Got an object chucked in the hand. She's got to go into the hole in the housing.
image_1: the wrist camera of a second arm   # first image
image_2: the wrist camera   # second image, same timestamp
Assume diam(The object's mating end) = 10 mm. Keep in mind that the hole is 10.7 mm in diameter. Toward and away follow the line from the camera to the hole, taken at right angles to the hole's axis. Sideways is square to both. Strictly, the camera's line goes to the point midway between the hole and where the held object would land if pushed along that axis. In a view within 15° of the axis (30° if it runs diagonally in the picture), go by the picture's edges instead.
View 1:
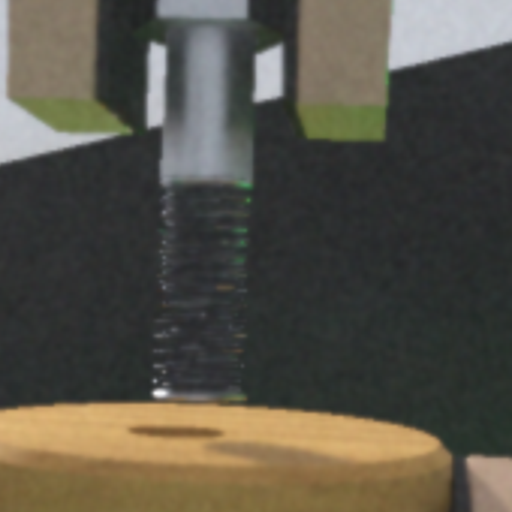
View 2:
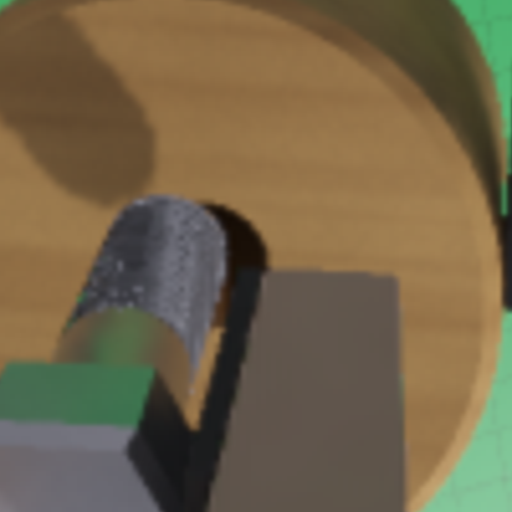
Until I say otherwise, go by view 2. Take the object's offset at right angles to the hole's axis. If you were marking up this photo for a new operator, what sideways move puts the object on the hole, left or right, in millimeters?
Right, 3 mm
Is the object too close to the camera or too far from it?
Too close
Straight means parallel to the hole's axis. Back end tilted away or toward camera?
away
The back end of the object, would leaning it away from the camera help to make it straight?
No
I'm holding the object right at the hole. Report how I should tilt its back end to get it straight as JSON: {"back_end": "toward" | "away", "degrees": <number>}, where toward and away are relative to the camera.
{"back_end": "toward", "degrees": 2}
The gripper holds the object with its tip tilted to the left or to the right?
The tip is tilted to the left.
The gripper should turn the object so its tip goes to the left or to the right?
So the tip goes to the right.
